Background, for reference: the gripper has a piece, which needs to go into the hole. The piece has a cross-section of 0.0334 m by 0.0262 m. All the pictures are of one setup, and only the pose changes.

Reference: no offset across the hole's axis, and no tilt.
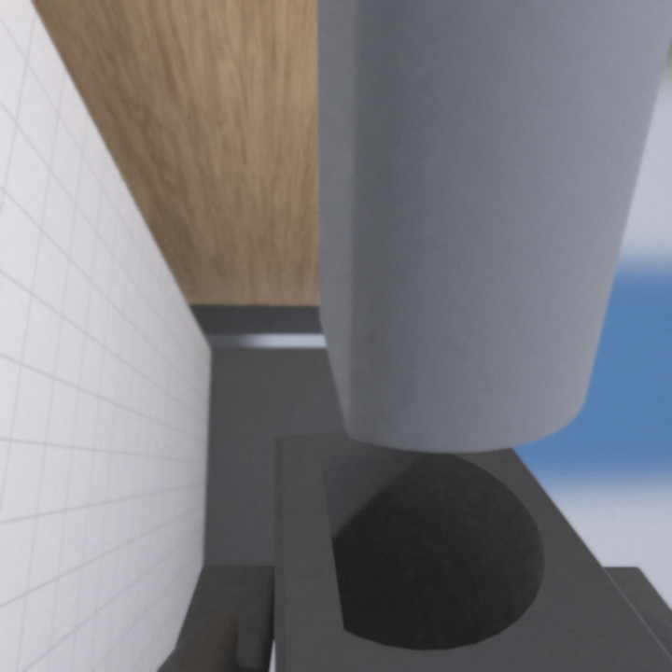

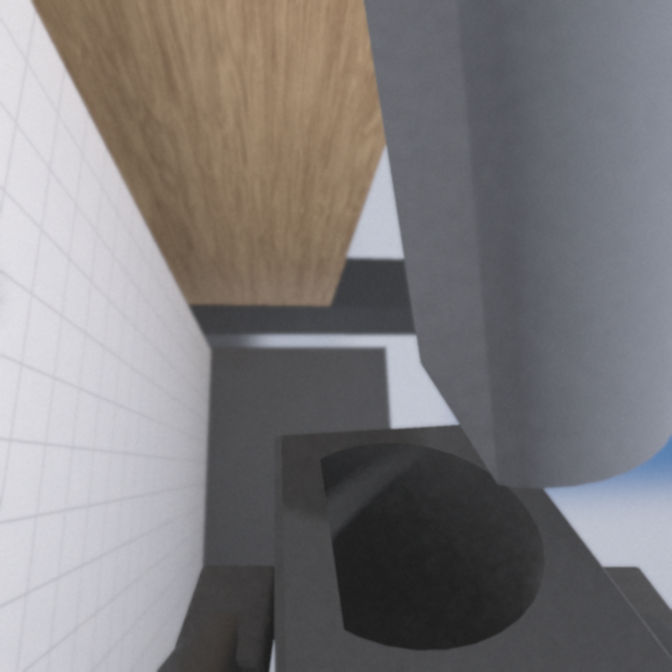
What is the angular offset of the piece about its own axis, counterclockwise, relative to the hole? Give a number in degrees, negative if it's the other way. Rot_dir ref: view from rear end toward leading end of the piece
1
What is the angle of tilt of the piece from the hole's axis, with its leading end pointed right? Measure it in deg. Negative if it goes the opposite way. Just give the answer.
11
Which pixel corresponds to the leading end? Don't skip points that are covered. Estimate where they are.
(520, 393)
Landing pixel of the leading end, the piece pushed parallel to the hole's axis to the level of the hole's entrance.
(505, 481)
